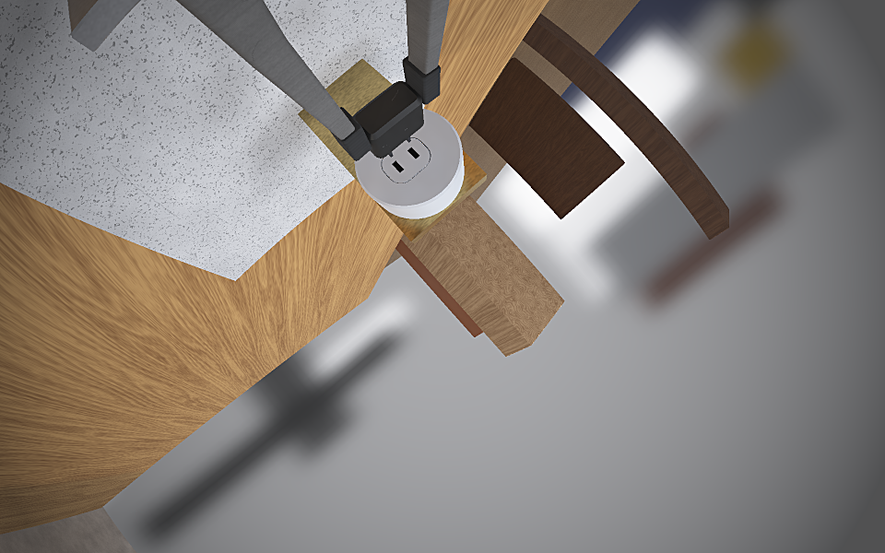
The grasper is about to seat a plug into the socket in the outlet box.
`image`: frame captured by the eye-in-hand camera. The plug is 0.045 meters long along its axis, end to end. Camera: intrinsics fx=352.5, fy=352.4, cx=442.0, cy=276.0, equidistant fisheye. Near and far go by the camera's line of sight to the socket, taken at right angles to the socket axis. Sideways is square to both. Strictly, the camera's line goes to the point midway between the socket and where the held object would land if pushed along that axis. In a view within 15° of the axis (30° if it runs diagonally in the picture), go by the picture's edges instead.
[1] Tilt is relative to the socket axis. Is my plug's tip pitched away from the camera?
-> Yes.
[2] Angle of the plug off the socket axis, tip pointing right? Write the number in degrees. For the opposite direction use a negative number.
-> -5
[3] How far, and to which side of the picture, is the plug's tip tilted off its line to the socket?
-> 5° to the left
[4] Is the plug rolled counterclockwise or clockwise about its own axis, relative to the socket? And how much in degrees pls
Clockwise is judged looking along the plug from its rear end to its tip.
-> 0°
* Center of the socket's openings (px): [405, 159]
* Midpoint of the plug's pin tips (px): [397, 145]
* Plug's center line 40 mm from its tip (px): [387, 112]
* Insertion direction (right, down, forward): [0.09, 0.02, 1.00]
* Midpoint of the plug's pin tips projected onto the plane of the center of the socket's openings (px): [405, 159]
